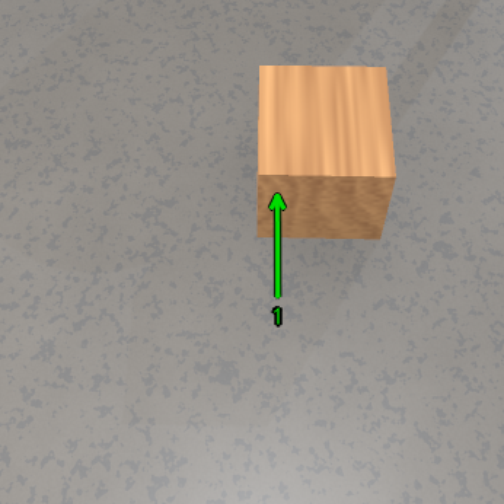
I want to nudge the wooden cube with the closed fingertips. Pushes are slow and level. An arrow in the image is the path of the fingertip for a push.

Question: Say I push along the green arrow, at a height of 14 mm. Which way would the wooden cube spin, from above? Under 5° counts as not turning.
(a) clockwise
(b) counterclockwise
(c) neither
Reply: a
